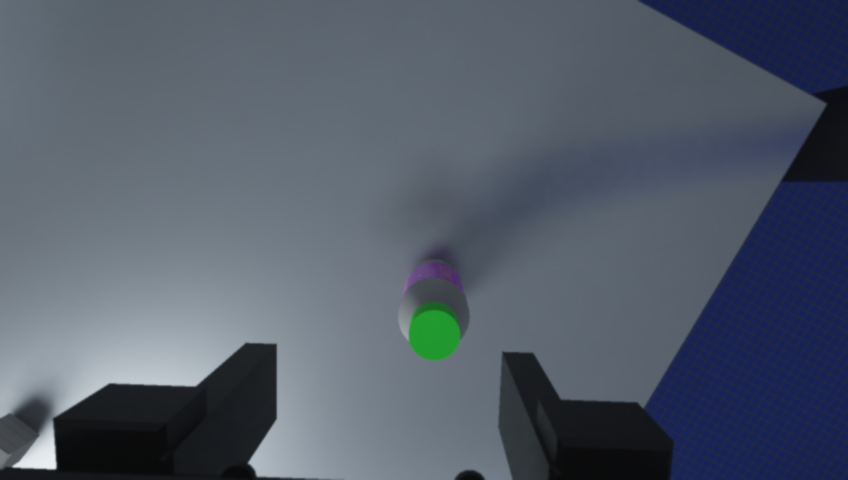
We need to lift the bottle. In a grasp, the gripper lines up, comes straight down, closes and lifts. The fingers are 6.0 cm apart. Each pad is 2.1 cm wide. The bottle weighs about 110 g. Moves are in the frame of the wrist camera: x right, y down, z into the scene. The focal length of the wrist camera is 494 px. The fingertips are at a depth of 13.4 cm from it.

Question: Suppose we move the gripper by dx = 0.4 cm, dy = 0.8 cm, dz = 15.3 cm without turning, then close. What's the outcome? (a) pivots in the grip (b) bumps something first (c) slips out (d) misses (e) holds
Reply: e

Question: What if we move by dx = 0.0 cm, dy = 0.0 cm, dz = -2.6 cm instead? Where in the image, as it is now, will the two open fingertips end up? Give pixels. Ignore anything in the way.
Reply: [242, 414] and [518, 424]

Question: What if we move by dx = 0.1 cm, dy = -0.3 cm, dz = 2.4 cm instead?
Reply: [302, 349] and [490, 356]

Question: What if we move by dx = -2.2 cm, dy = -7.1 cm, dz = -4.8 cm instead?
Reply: [68, 47] and [413, 57]

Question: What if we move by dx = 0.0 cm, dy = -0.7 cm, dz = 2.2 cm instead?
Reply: [298, 338] and [487, 344]

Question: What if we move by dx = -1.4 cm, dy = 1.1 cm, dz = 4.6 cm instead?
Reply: [276, 375] and [441, 381]

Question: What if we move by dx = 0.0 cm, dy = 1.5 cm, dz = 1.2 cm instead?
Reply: [289, 419] and [493, 426]
